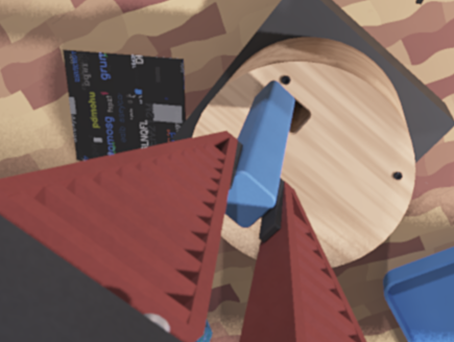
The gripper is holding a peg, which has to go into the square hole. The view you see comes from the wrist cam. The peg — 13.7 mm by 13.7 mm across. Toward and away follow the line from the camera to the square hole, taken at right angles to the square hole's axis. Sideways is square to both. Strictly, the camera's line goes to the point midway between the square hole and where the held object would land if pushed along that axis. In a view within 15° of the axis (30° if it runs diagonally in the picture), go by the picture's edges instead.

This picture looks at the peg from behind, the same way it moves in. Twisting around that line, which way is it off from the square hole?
Clockwise.
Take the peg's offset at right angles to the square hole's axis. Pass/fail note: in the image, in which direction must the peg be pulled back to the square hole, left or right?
Right
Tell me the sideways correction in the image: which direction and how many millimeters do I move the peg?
Right, 8.9 mm
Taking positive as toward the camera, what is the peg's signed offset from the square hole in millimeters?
+7.6 mm
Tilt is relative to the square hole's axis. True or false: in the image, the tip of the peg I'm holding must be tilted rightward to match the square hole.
True
